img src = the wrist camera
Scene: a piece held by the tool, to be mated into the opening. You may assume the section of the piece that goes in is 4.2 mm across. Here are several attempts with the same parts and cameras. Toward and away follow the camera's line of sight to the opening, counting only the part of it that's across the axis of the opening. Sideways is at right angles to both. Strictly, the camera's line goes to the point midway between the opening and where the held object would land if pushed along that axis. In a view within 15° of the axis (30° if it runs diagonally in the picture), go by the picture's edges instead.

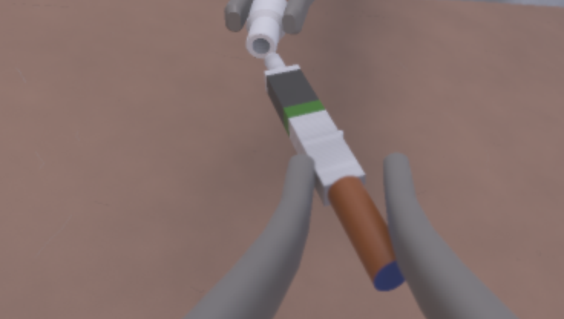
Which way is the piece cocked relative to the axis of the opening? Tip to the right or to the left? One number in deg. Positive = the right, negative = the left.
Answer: -21.1
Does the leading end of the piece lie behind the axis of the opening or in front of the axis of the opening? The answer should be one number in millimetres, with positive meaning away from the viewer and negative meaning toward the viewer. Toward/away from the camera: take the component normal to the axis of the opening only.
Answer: -1.6
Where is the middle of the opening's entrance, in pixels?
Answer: (261, 46)
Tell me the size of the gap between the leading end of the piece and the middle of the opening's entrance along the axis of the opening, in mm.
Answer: 8.4 mm

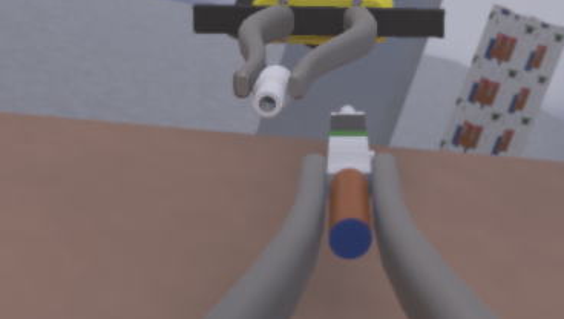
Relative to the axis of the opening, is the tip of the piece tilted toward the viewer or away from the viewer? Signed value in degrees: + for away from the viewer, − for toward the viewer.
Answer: +2.7
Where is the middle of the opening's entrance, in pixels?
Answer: (267, 104)
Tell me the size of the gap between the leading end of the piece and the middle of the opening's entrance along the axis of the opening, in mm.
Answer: 9.7 mm

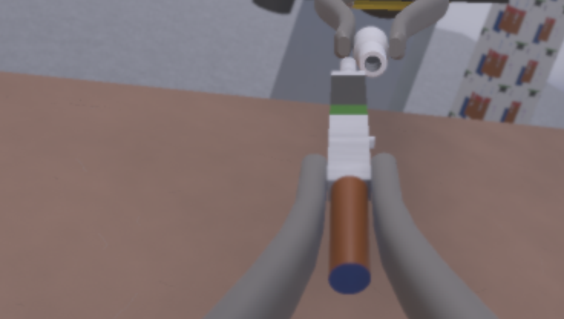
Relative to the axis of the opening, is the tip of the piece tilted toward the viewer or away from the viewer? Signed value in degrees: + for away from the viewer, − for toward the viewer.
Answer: -11.7
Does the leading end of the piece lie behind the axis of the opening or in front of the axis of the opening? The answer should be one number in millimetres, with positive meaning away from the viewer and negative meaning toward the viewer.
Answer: -3.7
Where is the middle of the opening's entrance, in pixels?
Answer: (372, 63)
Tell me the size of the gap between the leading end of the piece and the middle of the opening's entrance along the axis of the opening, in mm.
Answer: 11.4 mm

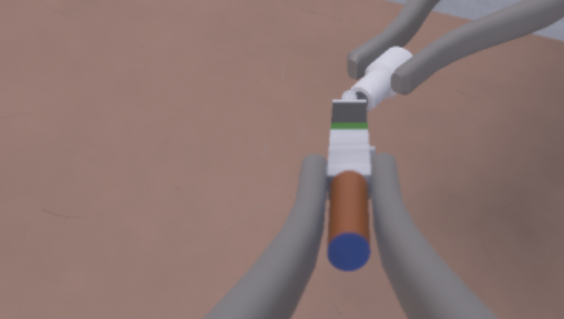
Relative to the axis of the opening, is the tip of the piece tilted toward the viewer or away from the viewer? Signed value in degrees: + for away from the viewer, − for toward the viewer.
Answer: +31.2
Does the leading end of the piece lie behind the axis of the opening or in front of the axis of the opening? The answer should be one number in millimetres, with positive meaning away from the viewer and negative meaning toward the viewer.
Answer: +1.6
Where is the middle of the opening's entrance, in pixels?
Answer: (360, 99)
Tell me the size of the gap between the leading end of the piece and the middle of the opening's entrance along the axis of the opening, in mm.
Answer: 1.3 mm
